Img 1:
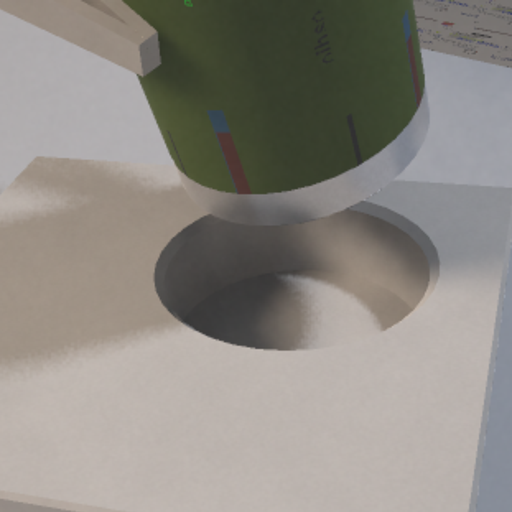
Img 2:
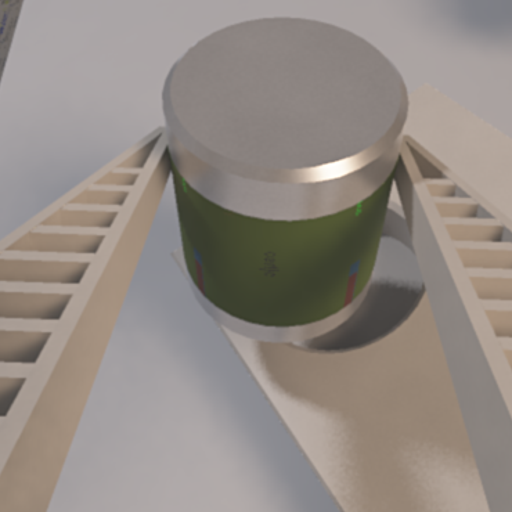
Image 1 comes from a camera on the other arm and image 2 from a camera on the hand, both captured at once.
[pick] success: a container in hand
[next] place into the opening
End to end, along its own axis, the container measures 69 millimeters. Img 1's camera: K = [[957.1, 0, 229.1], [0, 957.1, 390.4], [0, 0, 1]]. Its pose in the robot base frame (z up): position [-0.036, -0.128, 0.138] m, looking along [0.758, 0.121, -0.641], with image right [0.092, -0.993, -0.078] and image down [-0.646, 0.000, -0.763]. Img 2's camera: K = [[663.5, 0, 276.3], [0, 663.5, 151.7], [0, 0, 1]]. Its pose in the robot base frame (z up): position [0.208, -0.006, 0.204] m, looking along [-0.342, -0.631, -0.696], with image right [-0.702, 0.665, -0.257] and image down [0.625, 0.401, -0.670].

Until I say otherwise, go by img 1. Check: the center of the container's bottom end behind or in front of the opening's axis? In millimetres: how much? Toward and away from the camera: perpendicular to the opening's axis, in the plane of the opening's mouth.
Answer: behind, 16 mm
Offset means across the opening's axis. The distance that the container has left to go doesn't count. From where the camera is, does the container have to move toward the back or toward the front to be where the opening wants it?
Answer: front
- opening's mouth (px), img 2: [333, 264]
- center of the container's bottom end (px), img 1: [303, 144]
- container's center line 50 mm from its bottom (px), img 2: [283, 144]
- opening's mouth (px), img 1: [295, 263]
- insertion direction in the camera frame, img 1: [0.08, 0.76, 0.64]
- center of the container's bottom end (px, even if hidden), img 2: [279, 260]
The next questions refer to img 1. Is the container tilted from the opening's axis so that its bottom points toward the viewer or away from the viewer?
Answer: away
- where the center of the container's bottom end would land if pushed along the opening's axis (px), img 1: [305, 225]
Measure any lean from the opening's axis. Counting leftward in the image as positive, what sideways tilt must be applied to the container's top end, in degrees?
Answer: -12°
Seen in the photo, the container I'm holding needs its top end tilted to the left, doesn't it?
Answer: No
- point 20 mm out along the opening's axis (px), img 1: [291, 181]
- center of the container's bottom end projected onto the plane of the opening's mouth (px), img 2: [295, 295]
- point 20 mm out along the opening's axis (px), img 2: [320, 228]
